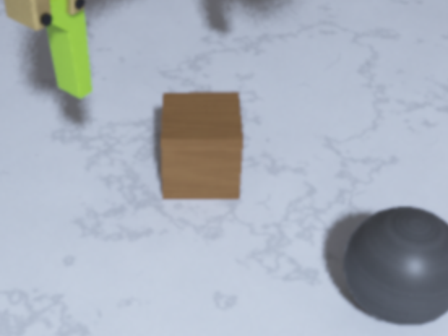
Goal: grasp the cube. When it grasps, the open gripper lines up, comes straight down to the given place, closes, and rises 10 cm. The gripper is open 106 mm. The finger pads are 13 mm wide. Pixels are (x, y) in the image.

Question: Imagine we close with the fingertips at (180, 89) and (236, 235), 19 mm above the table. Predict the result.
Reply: It's held firmly, and lifts cleanly.
